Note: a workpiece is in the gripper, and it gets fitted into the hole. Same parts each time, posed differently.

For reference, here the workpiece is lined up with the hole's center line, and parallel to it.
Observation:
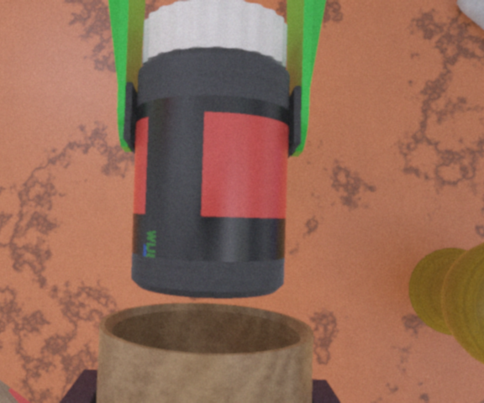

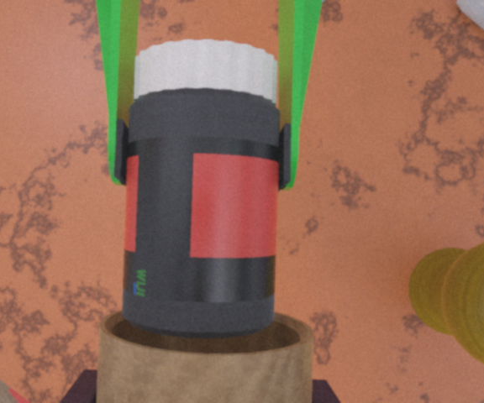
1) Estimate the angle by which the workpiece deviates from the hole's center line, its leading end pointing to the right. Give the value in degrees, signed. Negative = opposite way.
-0.1
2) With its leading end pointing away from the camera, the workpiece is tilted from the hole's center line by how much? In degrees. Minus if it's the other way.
0.0
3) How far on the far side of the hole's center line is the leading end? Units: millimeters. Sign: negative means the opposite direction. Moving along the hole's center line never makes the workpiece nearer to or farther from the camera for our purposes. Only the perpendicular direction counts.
0.8
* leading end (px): [197, 319]
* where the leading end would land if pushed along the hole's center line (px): [197, 322]

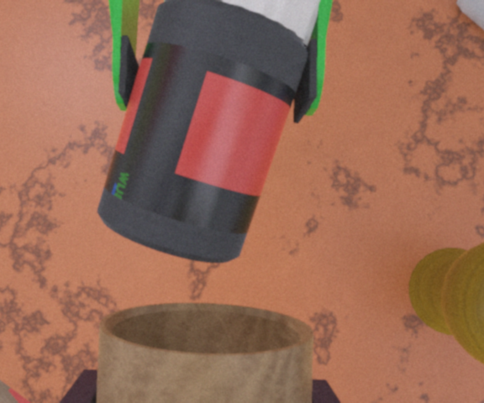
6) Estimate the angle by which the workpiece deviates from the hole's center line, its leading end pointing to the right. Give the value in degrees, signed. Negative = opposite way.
-15.9
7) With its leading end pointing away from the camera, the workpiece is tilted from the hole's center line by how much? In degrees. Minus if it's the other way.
8.8
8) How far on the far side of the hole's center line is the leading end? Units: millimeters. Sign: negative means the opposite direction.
2.8
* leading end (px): [167, 236]
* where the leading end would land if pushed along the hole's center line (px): [164, 319]
